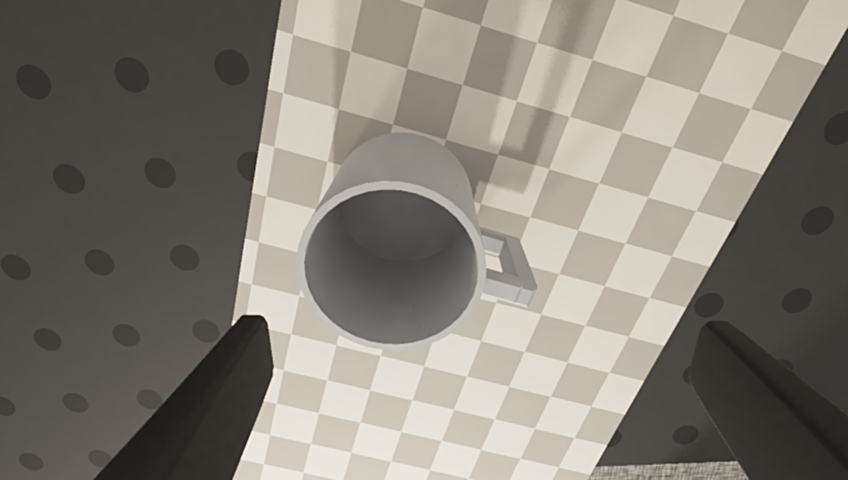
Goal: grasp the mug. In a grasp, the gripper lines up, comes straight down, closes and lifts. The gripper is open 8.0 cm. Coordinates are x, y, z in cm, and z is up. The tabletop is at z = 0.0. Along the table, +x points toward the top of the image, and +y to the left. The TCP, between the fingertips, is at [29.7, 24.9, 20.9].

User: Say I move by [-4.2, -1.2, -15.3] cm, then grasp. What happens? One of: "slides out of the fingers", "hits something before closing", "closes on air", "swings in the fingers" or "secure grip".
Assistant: secure grip

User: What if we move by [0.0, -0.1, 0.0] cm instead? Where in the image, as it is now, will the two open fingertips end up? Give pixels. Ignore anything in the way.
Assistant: [274, 345] and [697, 351]

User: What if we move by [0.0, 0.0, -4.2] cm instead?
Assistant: [316, 251] and [620, 254]

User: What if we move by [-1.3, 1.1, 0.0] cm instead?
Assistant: [226, 399] and [626, 405]

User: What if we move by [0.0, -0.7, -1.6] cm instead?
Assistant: [324, 300] and [691, 305]
